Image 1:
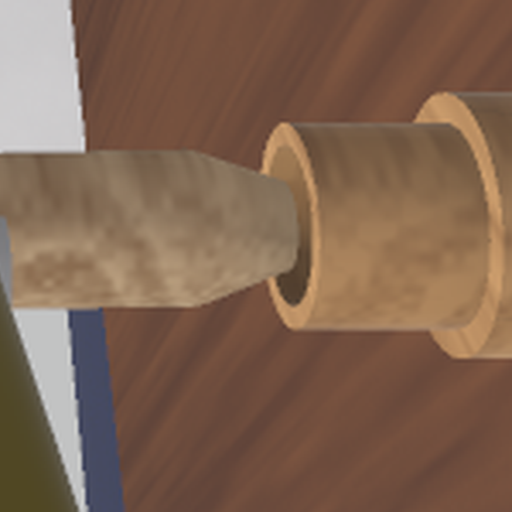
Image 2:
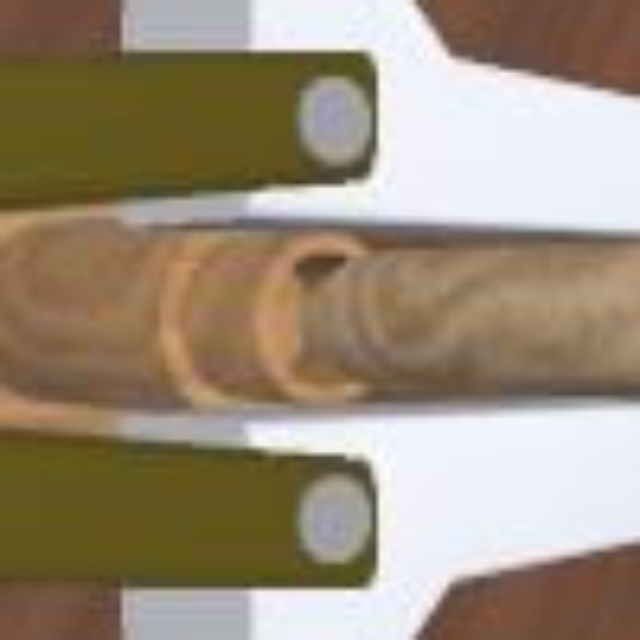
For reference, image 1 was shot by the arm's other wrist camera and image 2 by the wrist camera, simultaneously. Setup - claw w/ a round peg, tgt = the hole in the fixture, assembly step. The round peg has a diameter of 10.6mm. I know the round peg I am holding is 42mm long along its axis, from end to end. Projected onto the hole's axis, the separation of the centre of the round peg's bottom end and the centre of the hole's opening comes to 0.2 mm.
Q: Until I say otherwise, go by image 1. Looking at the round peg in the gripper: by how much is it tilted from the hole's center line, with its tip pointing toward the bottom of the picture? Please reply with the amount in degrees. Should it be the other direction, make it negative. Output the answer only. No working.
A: -1
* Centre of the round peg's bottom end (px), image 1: (285, 225)
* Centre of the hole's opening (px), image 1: (288, 225)
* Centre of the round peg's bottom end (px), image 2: (329, 320)
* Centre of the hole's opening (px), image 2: (327, 320)
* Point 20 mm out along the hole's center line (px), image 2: (494, 324)
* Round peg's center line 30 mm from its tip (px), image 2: (594, 320)
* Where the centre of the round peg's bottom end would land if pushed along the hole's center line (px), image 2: (327, 319)
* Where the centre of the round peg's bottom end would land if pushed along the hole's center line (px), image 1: (288, 225)
